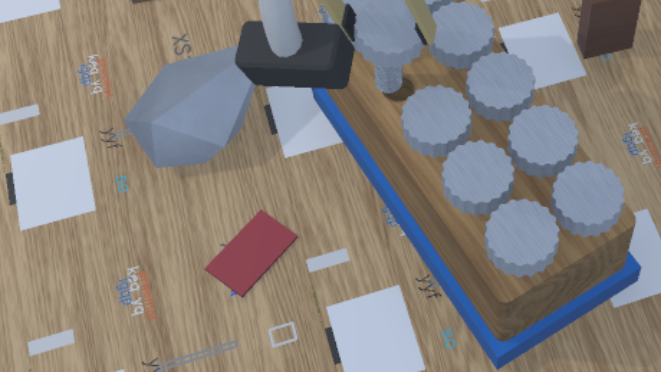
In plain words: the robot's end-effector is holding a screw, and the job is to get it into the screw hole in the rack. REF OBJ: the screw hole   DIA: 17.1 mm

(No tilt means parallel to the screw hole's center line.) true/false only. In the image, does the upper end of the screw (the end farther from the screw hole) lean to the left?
false
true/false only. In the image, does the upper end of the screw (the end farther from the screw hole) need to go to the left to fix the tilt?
true
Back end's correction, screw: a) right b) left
b
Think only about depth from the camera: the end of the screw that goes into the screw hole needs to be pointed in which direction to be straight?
Toward the camera
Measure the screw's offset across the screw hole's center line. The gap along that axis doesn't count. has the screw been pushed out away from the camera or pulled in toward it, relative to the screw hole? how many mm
pushed out away from the camera, 2.2 mm
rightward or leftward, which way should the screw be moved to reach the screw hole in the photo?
rightward
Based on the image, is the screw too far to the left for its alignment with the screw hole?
Yes
